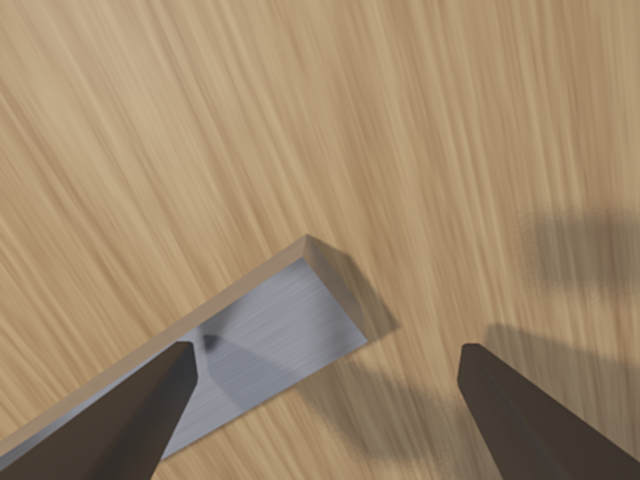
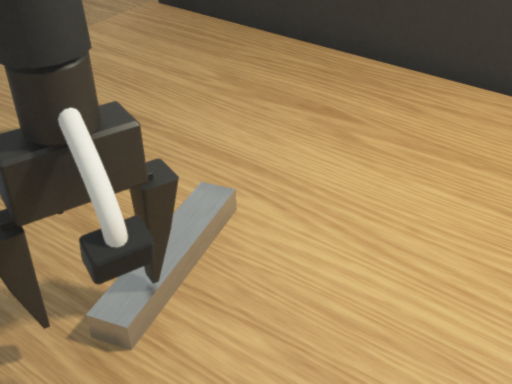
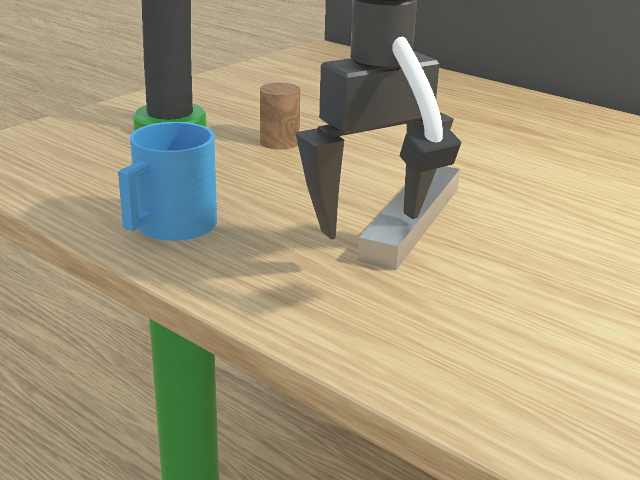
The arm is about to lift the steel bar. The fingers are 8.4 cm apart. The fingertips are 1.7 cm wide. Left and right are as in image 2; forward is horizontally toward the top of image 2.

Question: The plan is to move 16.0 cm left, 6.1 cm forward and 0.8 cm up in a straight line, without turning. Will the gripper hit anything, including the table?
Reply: Yes.
